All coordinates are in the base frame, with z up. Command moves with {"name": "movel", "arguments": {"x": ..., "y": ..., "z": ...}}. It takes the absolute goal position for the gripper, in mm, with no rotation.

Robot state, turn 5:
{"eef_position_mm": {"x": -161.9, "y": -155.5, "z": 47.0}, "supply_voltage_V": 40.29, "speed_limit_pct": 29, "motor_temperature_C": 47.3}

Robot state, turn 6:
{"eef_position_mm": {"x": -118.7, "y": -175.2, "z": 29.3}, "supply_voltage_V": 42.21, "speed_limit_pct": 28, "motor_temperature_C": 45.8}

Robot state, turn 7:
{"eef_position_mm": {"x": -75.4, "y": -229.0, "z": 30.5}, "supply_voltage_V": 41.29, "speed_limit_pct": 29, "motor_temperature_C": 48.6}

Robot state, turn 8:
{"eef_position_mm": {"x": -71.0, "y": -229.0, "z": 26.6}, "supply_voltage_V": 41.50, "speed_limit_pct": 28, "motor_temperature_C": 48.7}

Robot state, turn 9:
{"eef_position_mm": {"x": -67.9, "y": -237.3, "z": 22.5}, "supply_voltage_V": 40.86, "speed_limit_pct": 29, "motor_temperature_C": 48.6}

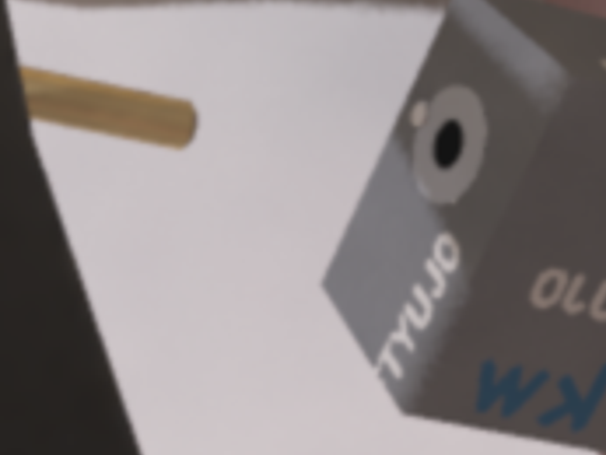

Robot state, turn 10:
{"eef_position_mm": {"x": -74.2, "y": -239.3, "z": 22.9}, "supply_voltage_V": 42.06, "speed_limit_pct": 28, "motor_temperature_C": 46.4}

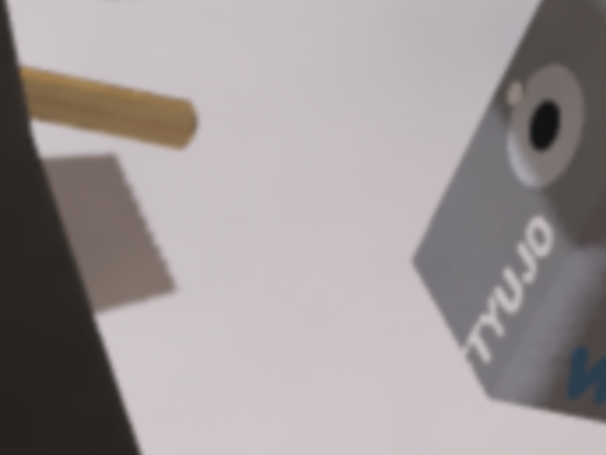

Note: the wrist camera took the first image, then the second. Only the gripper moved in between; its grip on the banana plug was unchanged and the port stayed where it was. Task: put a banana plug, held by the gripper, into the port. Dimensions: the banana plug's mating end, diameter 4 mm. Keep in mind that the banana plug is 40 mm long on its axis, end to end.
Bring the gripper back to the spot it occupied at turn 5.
{"name": "movel", "arguments": {"x": -161.9, "y": -155.5, "z": 47.0}}
